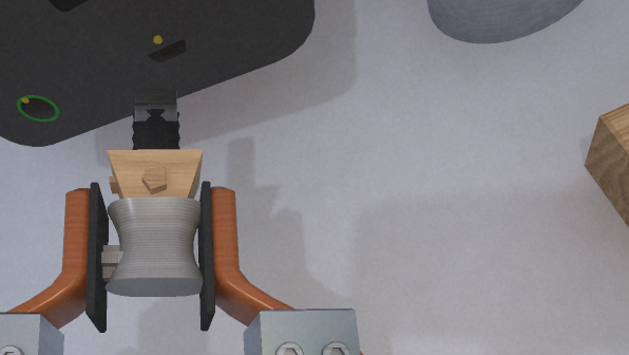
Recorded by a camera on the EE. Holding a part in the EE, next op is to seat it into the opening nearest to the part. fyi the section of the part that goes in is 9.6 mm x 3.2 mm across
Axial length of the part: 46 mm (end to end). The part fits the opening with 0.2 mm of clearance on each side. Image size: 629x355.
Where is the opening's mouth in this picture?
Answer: [169, 52]
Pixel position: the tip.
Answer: [155, 93]
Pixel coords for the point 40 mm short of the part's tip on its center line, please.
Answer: [156, 257]
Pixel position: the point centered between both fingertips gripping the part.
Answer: [151, 200]
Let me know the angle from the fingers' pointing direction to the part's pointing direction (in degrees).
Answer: 0.0 degrees
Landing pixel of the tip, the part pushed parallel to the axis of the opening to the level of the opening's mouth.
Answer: [157, 63]
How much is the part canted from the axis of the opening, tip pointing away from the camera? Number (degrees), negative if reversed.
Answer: -0.2
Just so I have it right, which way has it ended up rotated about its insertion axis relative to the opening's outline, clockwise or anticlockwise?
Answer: Clockwise
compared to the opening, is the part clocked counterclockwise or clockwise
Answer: clockwise
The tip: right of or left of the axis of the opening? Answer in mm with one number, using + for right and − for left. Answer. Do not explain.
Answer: -2.4
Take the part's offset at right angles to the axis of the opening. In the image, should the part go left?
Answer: No
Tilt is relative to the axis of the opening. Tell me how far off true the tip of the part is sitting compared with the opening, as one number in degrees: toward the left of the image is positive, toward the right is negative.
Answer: 3.6°
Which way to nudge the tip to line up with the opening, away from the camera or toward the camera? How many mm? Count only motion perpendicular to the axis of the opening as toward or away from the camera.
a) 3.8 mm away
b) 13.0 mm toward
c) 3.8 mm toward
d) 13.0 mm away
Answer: c
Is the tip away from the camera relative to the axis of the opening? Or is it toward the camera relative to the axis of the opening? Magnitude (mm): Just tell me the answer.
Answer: Away, 3.8 mm
